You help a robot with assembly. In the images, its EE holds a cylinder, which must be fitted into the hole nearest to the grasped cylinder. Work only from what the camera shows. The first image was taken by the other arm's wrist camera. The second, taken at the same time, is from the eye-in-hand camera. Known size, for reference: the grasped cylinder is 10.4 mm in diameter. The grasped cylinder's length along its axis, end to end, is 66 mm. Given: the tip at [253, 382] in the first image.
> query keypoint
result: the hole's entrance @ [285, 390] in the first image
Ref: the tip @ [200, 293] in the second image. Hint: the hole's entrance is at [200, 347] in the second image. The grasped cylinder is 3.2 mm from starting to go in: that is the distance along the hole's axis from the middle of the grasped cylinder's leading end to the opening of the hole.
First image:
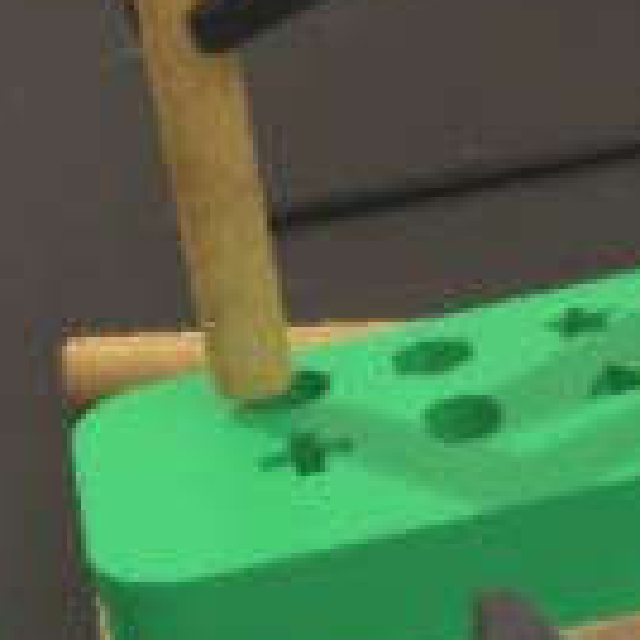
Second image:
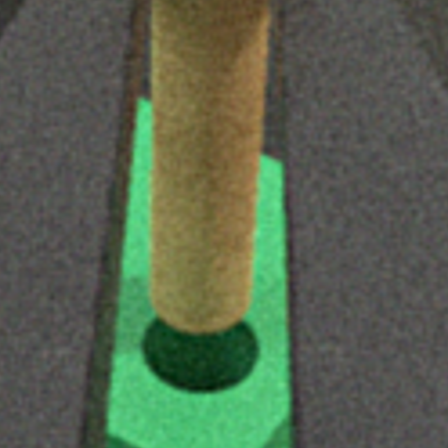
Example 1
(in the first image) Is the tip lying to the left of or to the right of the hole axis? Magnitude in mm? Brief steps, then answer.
Tip at [253, 382], hole at [285, 390]
Gap along the axis ≈ 3.2 mm
Pushed straight in, it lands at [258, 405]
Its miss has a component of 29.4 px to the left
Scale that way ≈ 7.83 px/mm
Offset = 29.4 / 7.83 = 3.8 mm
Answer: left, 3.8 mm
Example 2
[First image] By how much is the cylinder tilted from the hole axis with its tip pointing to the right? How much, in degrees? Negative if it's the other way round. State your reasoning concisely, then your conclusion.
Tip at [253, 382]
30 mm back along its center line: [211, 157]
If it were straight, that would be at [206, 156]
The difference has a component of 4.6 px to the right
At about 8.33 px/mm, that's 4.6 / 8.33 = 0.6 mm
Its rear end leans asin(0.6 / 30) = 1° that way, so its tip points to the left
Answer: -1
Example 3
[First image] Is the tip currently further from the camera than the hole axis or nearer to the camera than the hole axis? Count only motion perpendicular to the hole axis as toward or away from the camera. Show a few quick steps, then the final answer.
The first image: tip at [253, 382], hole at [285, 390]
The second image: tip at [200, 293], hole at [200, 347]
Let g be the gap along the axis, d the offset away from the first image's camera, and s the offset to the right in the first image
s ≈ -3.8 mm
In the first image it looks 1.8 mm out along the axis: 0.91 g + 0.41 d = 1.8
In the second image it looks -0.4 mm across the axis (right is positive): 0.86 d - 0.51 s = -0.4
Solving: g = 3.2 mm, d = -2.7 mm
Answer: nearer
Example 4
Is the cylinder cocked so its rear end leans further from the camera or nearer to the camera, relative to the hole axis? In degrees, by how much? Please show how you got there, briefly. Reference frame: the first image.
If it were straight, the cylinder would be seen about 66° from end-on
It's seen about 65° from end-on
Its rear end leans 66 - 65 = 1° nearer to the camera, so its tip points further from the camera
Answer: nearer, 1°
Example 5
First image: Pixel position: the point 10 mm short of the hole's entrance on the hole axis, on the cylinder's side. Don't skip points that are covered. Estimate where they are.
[270, 318]
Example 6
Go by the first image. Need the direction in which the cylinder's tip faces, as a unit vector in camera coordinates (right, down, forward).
[0.17, 0.84, 0.52]
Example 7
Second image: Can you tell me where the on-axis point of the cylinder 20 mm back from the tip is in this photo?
[205, 156]
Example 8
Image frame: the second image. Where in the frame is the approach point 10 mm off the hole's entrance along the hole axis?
[205, 283]
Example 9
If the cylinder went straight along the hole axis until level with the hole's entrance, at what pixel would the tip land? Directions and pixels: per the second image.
[199, 313]
